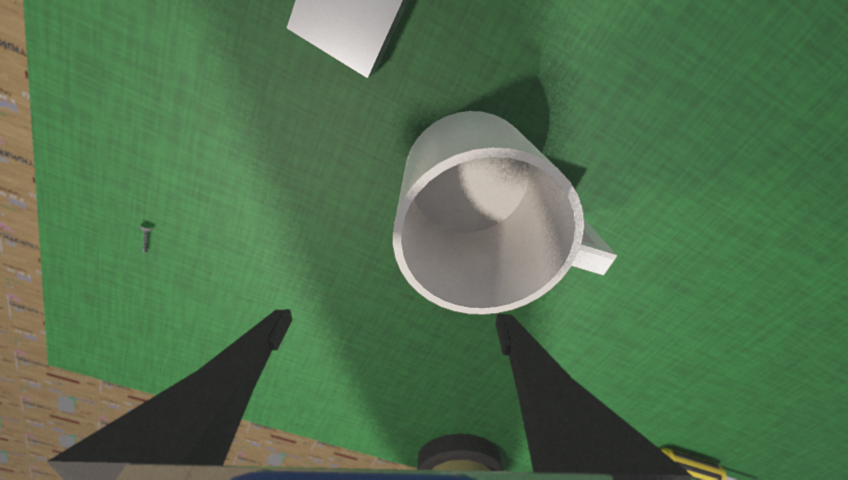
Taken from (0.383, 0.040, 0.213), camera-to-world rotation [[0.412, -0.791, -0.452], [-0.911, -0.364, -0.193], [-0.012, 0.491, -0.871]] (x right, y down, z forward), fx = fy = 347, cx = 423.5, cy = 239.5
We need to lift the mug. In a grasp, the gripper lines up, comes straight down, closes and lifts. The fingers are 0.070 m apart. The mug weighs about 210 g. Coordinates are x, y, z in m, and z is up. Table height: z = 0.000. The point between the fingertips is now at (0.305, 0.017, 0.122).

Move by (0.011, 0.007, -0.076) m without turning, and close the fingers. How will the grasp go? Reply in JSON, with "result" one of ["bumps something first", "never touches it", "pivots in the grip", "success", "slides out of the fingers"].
{"result": "success"}

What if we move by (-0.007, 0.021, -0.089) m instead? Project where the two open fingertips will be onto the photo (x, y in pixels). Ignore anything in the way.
(306, 204) and (430, 206)

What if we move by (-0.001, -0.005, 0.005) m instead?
(300, 331) and (510, 336)

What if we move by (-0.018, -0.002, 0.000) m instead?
(285, 349) and (475, 353)

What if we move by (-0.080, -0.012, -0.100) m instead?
(330, 302) and (429, 304)
